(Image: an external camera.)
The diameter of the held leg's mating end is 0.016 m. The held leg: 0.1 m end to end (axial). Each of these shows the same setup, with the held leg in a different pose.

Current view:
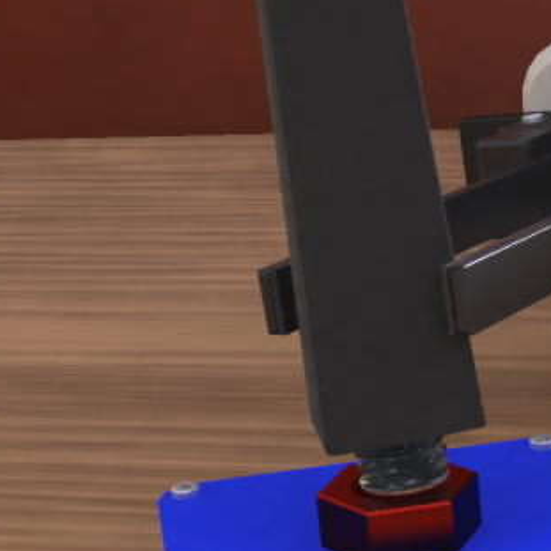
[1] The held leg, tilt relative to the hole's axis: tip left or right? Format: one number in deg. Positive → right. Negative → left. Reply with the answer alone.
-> +4
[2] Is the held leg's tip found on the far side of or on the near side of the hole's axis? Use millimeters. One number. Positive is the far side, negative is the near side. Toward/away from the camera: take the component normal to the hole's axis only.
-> -2.3
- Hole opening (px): x=397, y=482
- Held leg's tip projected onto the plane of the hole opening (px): x=406, y=486

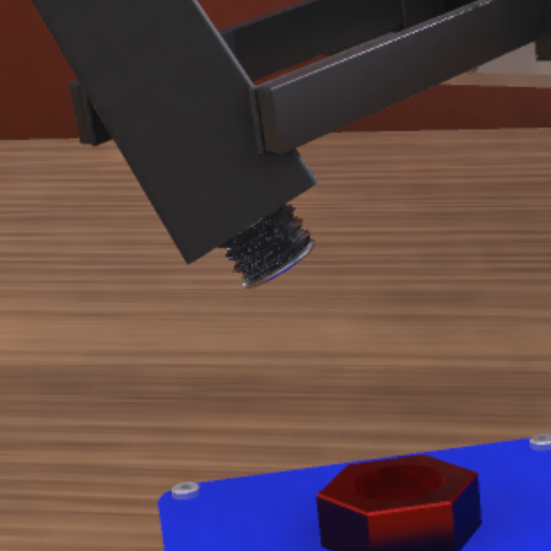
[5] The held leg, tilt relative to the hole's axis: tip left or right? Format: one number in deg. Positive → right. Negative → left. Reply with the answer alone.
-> +26
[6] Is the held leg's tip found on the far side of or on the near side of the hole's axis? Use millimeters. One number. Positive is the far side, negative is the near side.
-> +30.3
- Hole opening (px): x=397, y=482
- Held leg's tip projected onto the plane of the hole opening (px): x=299, y=433

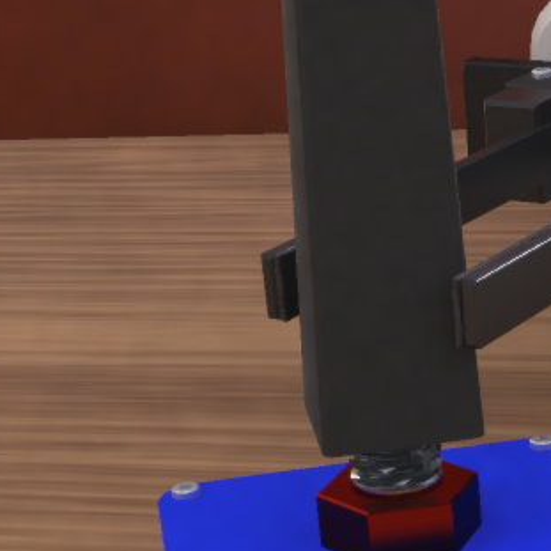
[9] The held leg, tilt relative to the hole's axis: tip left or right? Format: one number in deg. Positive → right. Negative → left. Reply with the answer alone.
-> 0
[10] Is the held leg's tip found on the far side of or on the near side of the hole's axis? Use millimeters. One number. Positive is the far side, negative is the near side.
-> -4.9
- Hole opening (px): x=397, y=482
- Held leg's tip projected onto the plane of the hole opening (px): x=398, y=492

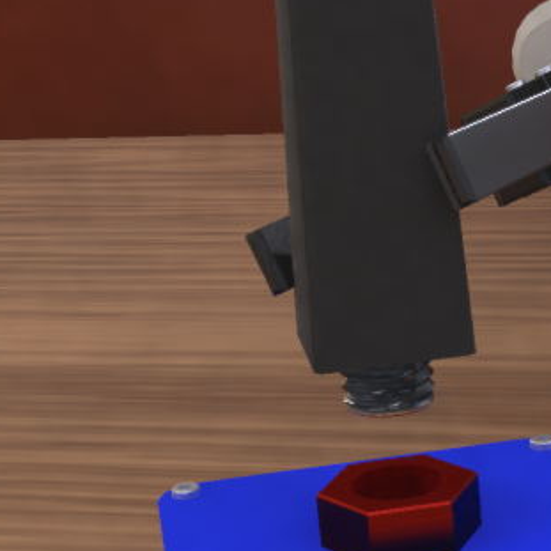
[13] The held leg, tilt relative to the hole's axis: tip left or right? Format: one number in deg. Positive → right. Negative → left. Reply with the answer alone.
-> 0
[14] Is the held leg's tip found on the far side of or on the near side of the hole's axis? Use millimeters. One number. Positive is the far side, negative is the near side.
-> 0.0
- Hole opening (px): x=397, y=482
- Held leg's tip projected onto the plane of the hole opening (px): x=396, y=482

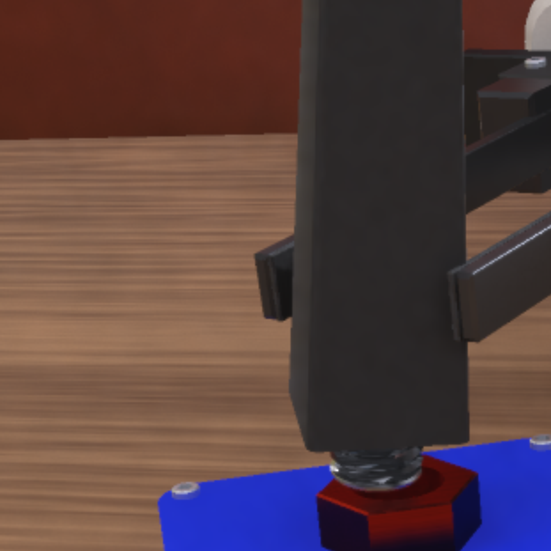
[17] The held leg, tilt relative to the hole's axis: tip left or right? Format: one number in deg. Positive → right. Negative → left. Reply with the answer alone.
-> -5
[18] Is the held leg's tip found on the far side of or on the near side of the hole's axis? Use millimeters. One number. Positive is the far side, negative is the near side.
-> -4.9
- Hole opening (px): x=397, y=482
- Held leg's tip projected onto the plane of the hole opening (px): x=378, y=494

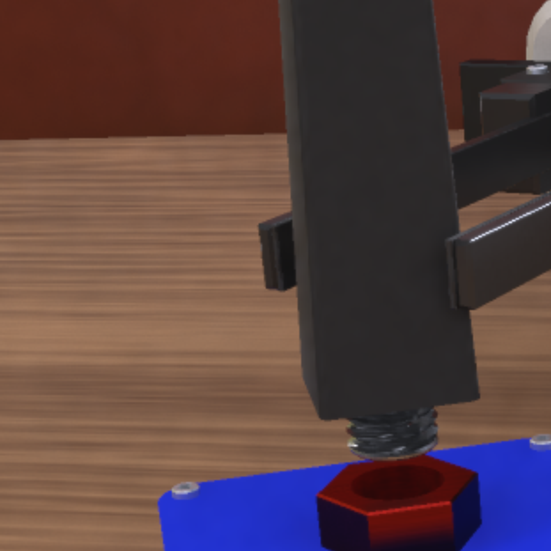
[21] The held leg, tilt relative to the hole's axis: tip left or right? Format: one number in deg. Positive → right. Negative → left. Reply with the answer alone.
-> 0
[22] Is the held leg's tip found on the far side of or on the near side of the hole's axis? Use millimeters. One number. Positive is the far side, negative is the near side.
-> -0.1
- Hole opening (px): x=397, y=482
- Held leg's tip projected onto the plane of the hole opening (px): x=397, y=482

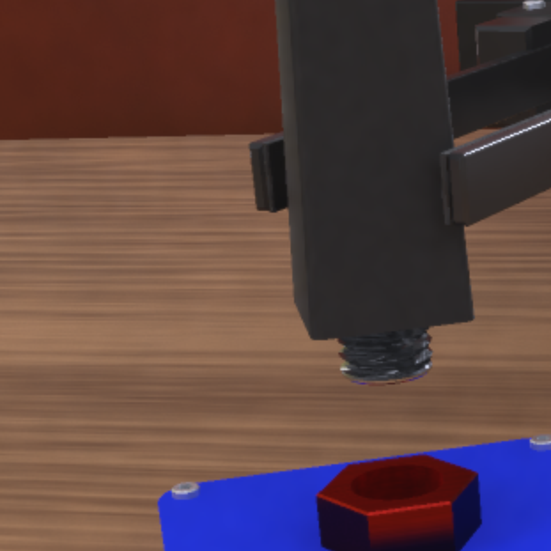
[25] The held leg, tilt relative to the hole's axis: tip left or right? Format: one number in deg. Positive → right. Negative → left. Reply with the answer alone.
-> 0
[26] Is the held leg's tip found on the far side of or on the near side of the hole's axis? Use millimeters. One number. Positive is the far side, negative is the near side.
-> 0.0
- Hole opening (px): x=397, y=482
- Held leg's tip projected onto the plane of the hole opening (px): x=397, y=482

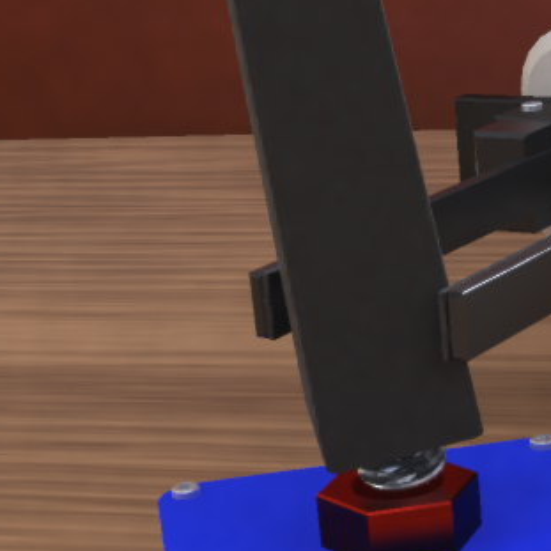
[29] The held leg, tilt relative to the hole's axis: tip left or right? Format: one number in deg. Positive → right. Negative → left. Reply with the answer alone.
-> +6
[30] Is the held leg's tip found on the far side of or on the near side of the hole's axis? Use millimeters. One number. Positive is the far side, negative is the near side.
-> +1.4
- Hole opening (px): x=397, y=482
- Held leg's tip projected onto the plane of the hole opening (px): x=404, y=478
